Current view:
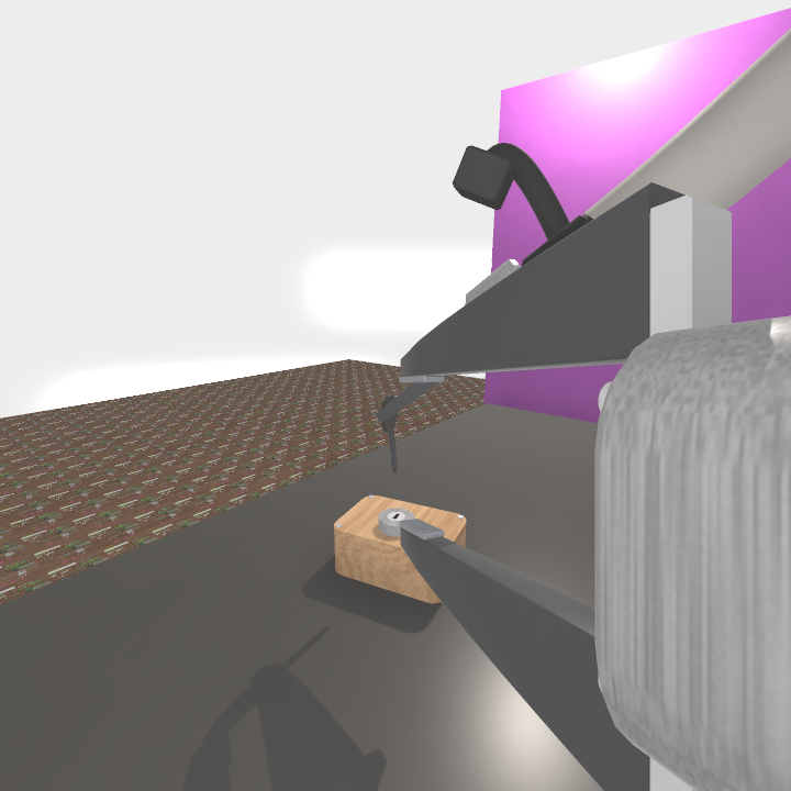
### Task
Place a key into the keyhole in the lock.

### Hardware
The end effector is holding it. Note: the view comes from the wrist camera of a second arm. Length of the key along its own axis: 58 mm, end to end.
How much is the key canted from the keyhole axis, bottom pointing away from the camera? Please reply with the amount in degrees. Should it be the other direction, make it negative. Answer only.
10
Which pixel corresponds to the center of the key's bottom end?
(395, 471)
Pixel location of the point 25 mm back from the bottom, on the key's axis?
(392, 441)
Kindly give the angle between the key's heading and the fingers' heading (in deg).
54
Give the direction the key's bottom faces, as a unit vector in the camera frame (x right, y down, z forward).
[0.09, 0.91, 0.39]
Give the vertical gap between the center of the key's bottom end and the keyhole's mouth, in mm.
35.4
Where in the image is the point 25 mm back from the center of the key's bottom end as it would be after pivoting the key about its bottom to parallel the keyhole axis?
(395, 438)
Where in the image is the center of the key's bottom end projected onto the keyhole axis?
(396, 471)
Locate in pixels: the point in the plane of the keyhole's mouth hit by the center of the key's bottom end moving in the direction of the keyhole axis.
(394, 516)
